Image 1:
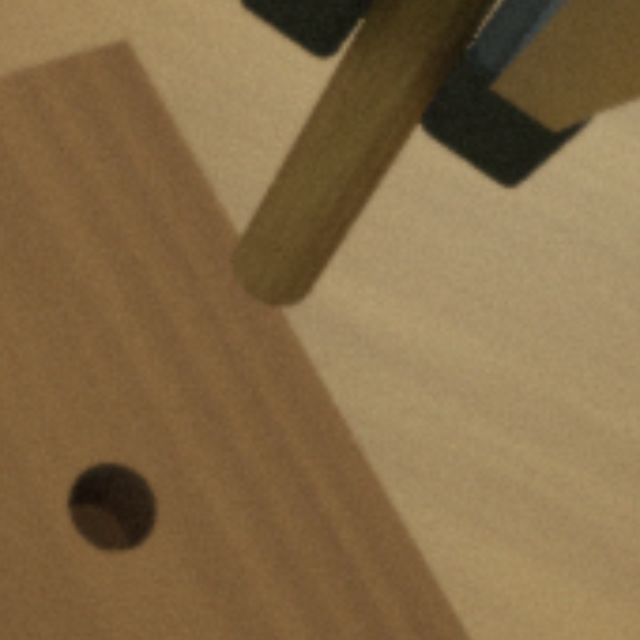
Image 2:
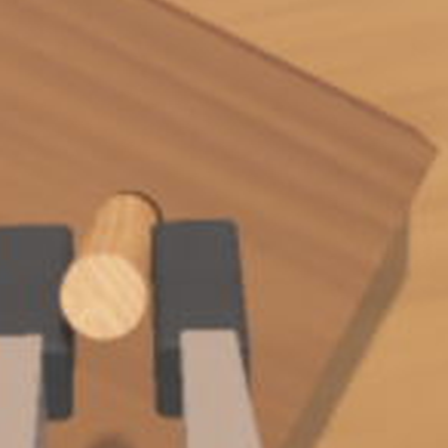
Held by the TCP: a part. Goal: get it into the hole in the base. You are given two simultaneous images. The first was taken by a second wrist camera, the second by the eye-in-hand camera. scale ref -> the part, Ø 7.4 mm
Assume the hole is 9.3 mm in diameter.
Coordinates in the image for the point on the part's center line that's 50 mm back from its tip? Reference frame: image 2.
(103, 295)
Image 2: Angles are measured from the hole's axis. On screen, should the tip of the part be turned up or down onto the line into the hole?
up
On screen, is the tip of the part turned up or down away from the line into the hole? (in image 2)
down
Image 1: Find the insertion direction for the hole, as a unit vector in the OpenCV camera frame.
[-0.23, 0.57, 0.79]
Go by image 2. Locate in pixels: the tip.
(125, 226)
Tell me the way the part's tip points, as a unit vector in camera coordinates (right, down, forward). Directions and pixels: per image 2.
[0.03, -0.06, 1.00]
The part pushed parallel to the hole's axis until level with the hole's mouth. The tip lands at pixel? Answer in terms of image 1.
(153, 449)
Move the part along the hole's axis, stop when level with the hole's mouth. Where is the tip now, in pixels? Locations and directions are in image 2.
(127, 168)
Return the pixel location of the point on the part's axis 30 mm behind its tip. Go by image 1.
(402, 53)
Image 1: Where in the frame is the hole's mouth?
(112, 506)
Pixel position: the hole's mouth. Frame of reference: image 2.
(129, 224)
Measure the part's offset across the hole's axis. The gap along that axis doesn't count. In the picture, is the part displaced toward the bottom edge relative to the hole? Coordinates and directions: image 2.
No
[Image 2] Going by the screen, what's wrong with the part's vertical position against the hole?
It's high
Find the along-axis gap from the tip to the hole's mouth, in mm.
41.1 mm
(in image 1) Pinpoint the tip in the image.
(273, 269)
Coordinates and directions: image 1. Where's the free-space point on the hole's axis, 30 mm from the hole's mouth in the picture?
(191, 388)
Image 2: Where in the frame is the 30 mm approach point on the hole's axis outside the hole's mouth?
(128, 272)
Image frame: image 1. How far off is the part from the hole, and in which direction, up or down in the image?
6.5 mm up
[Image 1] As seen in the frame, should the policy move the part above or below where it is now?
Below
